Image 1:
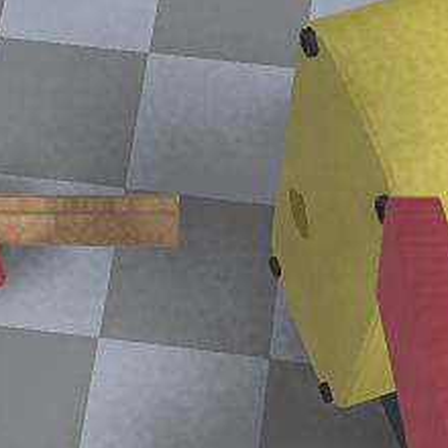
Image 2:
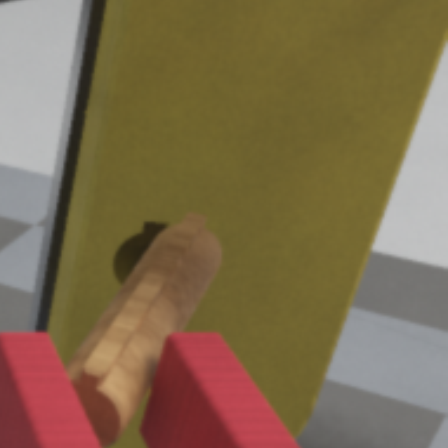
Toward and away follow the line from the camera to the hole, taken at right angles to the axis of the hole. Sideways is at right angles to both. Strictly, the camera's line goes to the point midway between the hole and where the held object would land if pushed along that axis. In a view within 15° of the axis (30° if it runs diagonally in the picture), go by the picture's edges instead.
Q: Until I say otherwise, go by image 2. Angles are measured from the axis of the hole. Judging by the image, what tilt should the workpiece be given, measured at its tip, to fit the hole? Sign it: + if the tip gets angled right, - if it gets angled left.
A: -18°
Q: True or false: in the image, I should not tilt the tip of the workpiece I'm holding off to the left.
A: False
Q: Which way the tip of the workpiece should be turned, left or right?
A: It should be turned to the left.
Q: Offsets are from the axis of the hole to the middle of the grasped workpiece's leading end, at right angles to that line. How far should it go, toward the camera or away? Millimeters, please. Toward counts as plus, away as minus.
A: -11 mm
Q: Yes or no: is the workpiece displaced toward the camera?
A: Yes
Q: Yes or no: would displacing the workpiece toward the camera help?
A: No
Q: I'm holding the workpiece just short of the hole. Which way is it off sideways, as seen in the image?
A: Right.
